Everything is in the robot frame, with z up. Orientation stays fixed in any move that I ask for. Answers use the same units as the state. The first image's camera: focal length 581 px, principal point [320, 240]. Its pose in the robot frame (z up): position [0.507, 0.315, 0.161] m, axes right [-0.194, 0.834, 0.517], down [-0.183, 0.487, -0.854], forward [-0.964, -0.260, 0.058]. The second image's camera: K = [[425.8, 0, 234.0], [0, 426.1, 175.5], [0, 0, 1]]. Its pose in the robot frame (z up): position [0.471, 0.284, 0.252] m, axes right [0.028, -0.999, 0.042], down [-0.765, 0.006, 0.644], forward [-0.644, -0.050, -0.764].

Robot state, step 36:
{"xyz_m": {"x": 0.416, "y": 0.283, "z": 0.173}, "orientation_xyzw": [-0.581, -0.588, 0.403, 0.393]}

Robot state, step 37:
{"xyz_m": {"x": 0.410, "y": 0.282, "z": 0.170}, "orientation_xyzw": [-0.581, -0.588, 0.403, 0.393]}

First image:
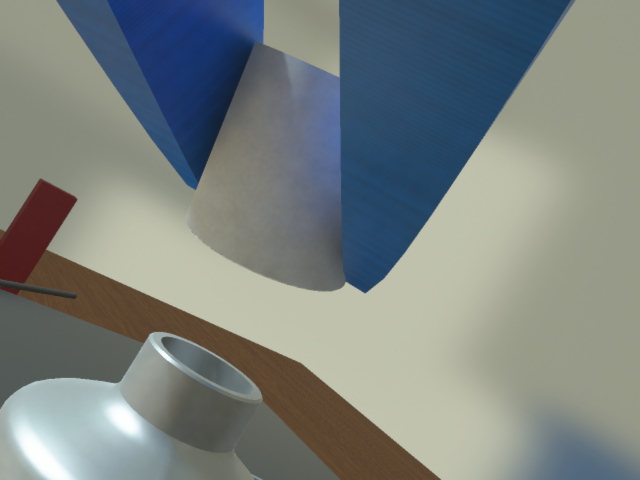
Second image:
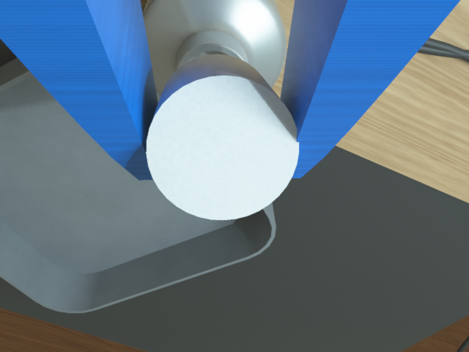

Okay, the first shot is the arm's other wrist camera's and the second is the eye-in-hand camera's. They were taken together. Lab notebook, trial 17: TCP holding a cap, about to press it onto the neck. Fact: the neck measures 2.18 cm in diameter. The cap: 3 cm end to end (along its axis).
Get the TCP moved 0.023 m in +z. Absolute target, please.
{"x": 0.410, "y": 0.282, "z": 0.193}

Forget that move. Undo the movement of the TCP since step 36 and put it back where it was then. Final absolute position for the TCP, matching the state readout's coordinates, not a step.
{"x": 0.416, "y": 0.283, "z": 0.173}

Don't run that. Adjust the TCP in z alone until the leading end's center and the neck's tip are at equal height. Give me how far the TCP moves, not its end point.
{"x": 0.000, "y": 0.000, "z": -0.022}
